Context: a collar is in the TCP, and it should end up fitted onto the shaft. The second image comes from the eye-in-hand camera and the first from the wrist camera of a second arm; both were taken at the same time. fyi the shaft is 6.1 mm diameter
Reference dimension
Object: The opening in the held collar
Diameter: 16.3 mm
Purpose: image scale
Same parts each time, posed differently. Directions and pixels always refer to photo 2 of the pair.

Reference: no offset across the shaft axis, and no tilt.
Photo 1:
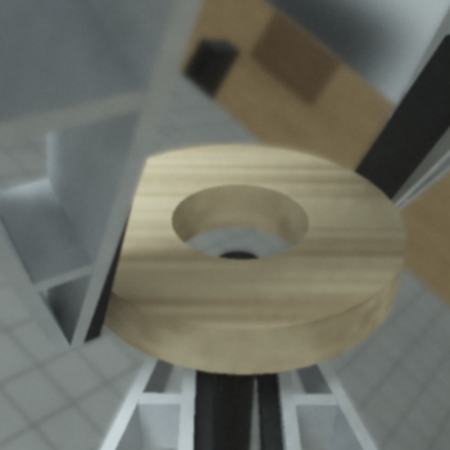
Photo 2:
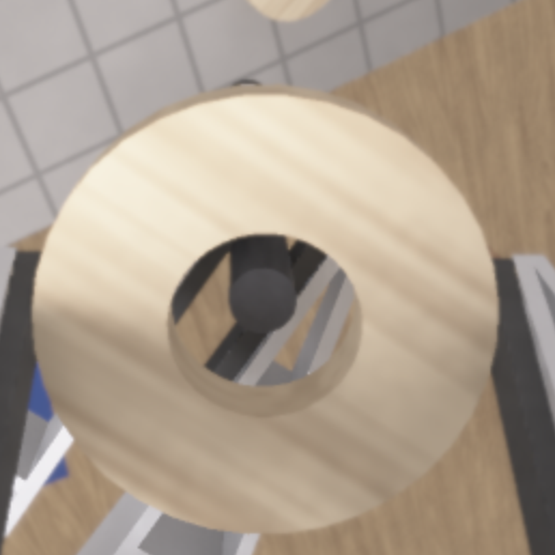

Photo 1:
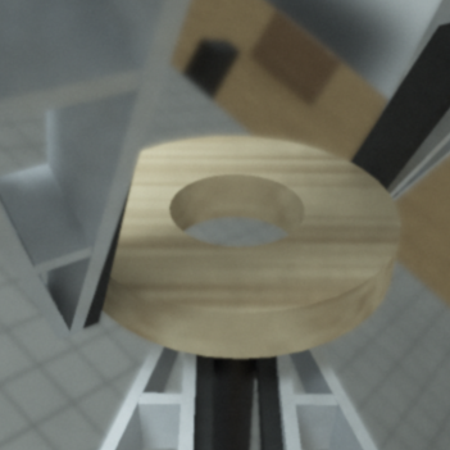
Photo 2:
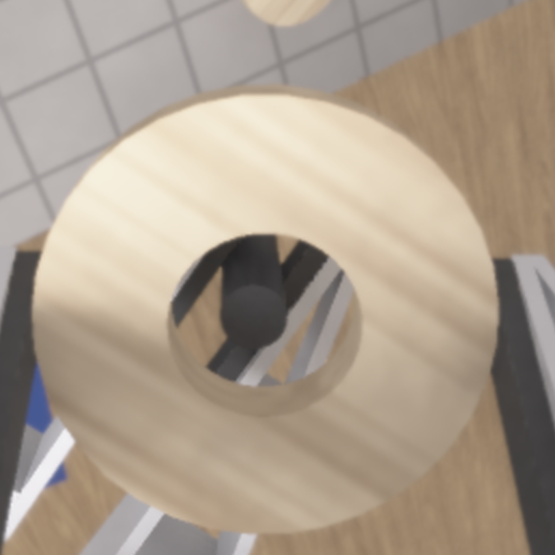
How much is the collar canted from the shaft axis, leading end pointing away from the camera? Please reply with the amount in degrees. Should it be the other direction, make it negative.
0

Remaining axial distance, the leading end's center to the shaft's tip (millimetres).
1 mm

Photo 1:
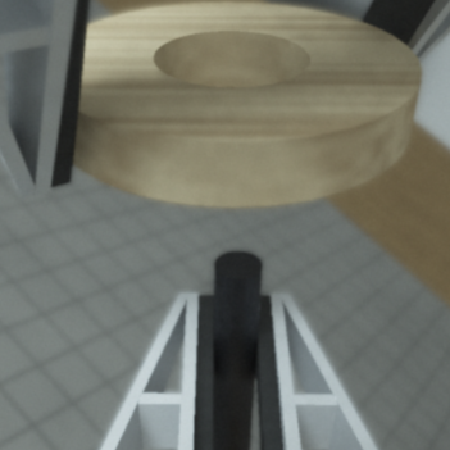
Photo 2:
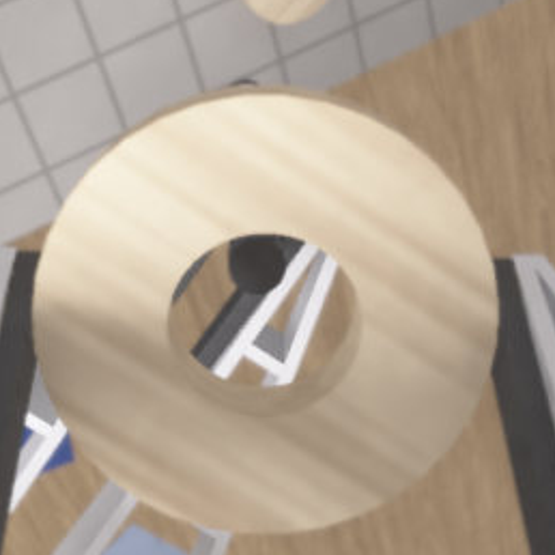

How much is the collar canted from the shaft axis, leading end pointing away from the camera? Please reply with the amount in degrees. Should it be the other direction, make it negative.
0

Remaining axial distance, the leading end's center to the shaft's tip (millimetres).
19 mm

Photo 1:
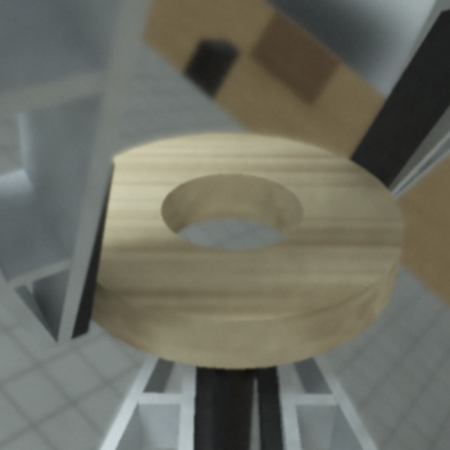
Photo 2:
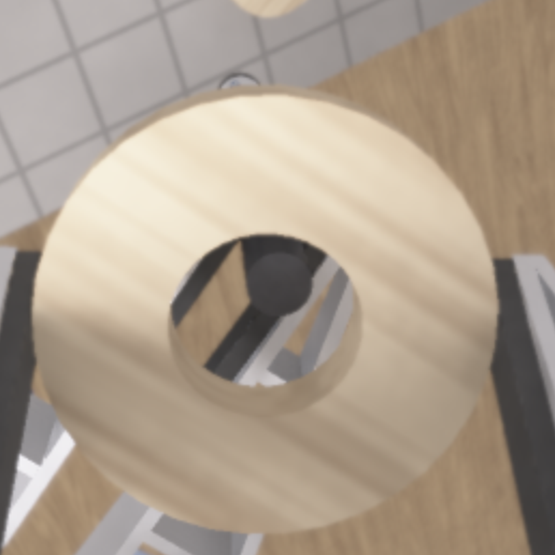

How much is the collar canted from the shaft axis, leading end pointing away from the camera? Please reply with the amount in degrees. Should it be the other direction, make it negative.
0

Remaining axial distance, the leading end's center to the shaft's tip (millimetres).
3 mm

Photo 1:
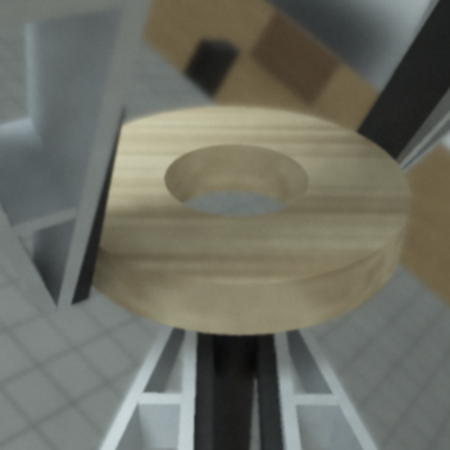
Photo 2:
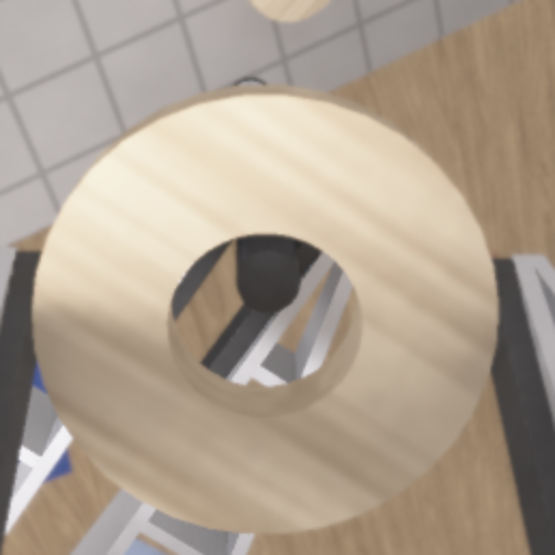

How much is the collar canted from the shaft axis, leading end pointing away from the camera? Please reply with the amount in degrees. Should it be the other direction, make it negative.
0

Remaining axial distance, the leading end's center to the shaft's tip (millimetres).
6 mm
